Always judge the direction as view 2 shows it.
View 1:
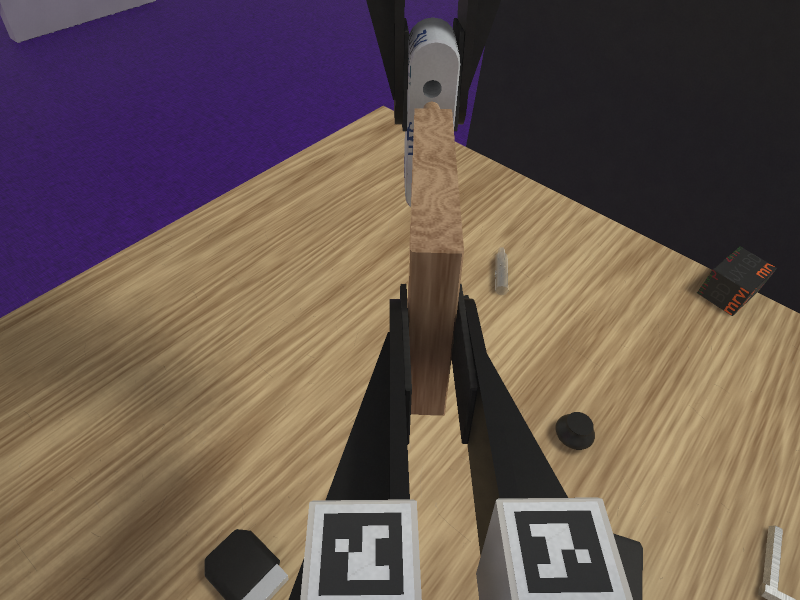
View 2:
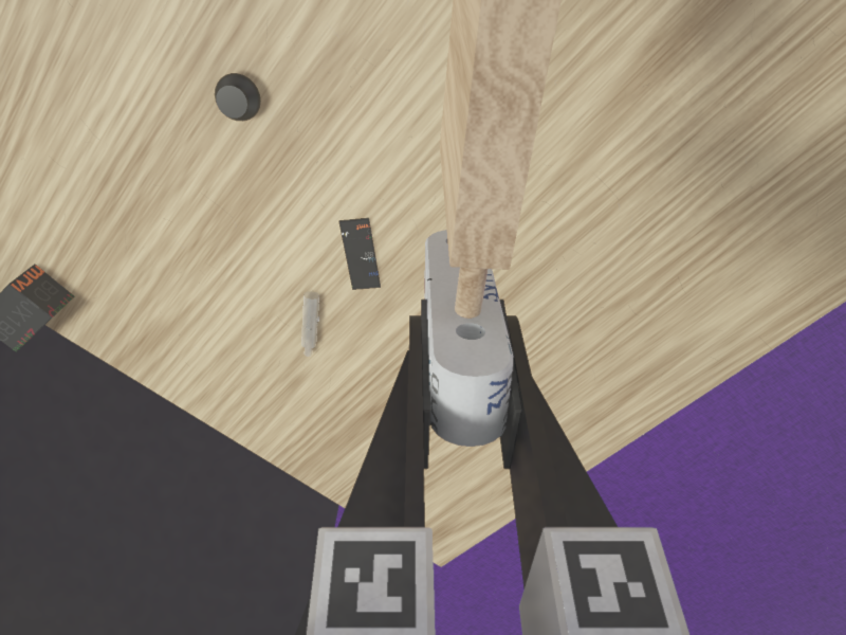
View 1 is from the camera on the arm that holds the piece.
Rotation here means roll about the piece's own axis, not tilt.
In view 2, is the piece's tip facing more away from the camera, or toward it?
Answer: away
